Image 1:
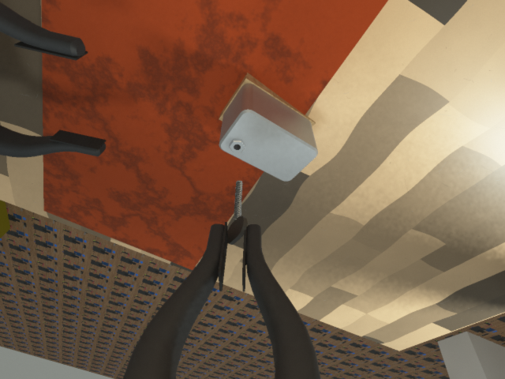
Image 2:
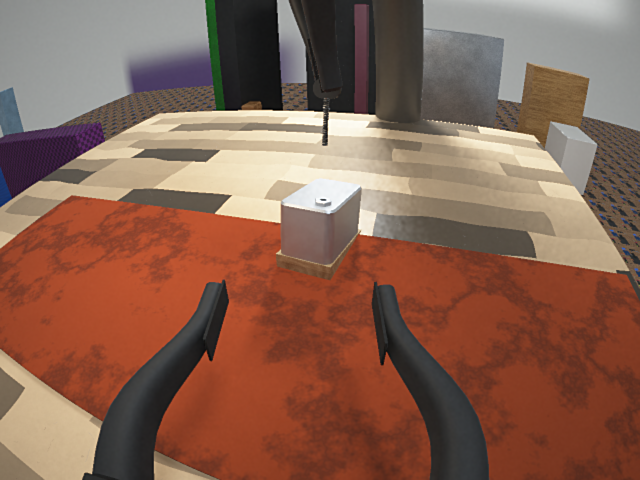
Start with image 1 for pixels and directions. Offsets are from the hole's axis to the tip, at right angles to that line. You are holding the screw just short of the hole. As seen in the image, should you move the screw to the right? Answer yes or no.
No
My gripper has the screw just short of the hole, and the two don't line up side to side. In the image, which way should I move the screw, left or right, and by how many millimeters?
Left, 2.7 mm
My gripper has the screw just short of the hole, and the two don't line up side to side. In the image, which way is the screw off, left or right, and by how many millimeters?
Right, 2.7 mm
